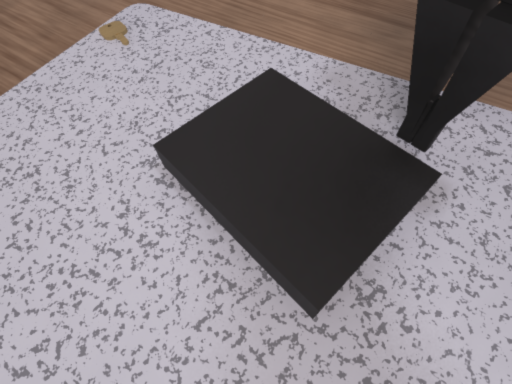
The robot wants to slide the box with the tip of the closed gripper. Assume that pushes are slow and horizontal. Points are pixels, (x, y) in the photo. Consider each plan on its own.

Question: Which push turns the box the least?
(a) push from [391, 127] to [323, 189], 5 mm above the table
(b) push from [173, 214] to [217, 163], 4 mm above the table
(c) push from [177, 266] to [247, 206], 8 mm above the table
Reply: (c)

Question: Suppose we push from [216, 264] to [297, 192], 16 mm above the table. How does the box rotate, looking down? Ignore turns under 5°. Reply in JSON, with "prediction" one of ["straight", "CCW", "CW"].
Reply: {"prediction": "CCW"}

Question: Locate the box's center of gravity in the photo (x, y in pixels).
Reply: [287, 170]

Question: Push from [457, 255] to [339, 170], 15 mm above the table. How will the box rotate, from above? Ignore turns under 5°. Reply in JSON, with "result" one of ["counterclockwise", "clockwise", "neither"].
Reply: {"result": "counterclockwise"}

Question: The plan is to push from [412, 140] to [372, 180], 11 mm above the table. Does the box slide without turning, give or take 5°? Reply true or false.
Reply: false

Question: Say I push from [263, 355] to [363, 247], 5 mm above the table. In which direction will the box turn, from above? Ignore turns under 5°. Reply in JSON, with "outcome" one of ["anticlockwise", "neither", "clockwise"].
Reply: {"outcome": "anticlockwise"}

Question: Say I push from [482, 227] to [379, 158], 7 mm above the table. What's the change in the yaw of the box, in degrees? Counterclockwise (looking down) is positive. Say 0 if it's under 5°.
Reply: 18
